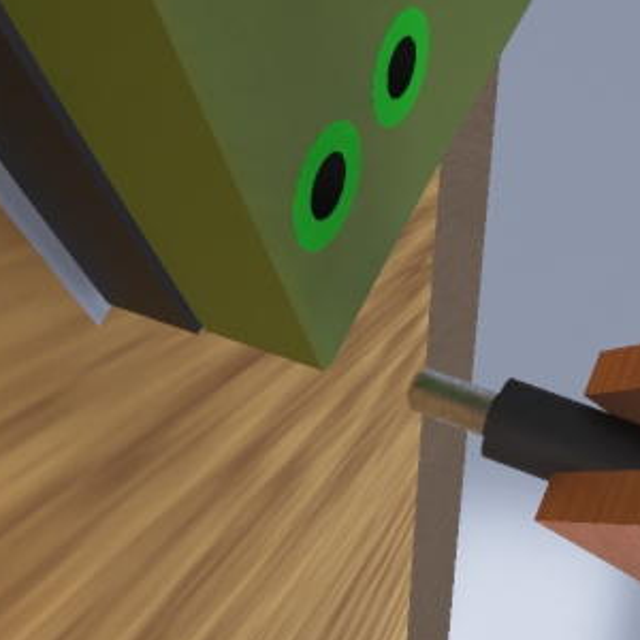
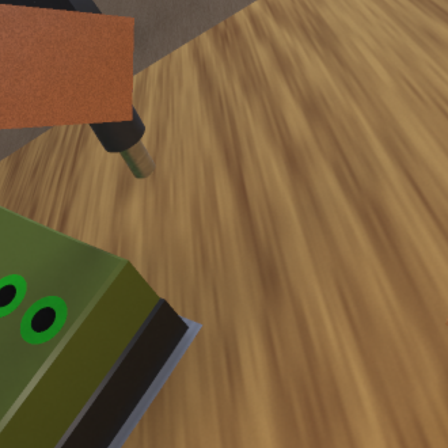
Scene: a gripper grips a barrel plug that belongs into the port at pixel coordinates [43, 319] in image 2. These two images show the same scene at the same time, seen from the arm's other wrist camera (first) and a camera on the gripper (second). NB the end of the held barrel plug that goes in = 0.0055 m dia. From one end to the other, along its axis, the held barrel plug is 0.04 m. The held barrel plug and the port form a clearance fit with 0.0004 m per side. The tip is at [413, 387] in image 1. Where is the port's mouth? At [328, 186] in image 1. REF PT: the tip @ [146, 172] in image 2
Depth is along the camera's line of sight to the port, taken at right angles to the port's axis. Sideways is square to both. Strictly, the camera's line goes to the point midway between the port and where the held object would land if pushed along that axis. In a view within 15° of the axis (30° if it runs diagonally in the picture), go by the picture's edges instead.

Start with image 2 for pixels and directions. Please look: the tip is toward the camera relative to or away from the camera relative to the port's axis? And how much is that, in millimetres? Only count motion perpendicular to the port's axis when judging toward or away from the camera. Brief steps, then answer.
Image 2: tip at [146, 172], port at [43, 319]
Image 1: tip at [413, 387], port at [328, 186]
Let g be the gap along the axis, d the offset away from image 2's camera, and s the offset to the right in image 2
s ≈ 37.6 mm
In image 2 it looks 5.8 mm out along the axis: 0.76 g + 0.63 d - 0.12 s = 5.8
In image 1 it looks 20.7 mm across the axis (down is positive): -0.62 d + 0.78 s = 20.7
Solving: g = 2.0 mm, d = 13.9 mm
Answer: away, 13.9 mm
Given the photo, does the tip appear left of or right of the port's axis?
right
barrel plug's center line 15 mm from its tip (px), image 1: [528, 428]
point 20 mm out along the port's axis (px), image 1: [549, 249]
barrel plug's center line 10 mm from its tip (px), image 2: [126, 140]
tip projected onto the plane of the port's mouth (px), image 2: [149, 178]
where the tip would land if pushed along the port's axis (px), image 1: [399, 382]
